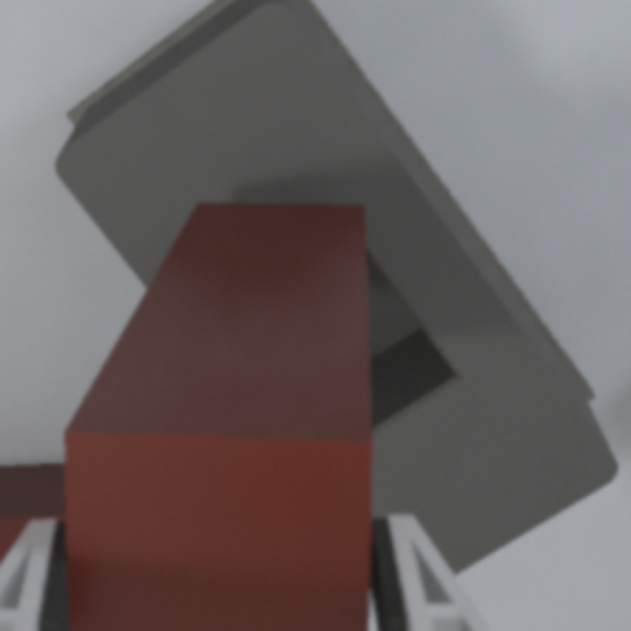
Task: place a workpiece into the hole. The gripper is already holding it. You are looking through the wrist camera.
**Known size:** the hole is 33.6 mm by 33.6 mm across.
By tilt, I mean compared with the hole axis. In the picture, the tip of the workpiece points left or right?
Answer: right
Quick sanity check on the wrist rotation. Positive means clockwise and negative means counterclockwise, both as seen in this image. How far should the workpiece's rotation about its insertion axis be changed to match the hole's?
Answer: -36°
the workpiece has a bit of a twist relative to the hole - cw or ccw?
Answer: cw
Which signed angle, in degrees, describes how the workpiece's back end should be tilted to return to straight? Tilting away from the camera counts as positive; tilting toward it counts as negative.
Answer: +6°
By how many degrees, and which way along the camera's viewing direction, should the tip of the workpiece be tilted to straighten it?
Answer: 6° toward the camera
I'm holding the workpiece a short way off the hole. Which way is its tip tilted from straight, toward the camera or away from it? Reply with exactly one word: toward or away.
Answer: away
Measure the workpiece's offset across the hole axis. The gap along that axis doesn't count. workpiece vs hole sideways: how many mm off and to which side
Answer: 11.7 mm, left
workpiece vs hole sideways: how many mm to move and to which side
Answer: 11.7 mm, right
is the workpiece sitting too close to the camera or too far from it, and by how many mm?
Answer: too close to the camera, 21.5 mm
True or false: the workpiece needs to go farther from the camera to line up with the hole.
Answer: True
